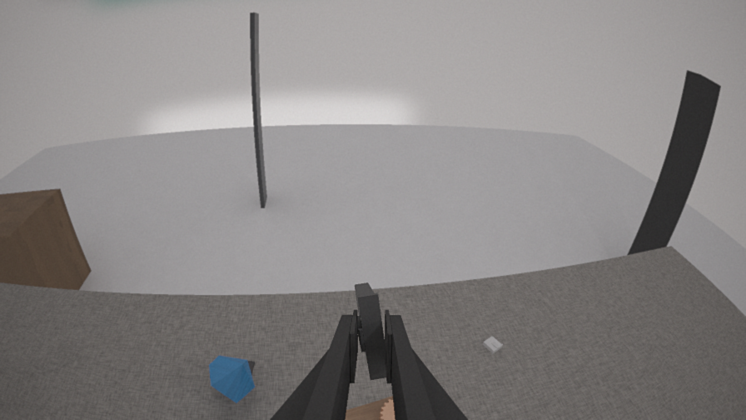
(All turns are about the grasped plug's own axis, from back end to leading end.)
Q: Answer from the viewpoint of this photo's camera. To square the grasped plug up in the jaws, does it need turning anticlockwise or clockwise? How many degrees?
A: Clockwise, 8°
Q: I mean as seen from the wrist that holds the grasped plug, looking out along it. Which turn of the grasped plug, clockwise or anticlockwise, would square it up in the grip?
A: Clockwise
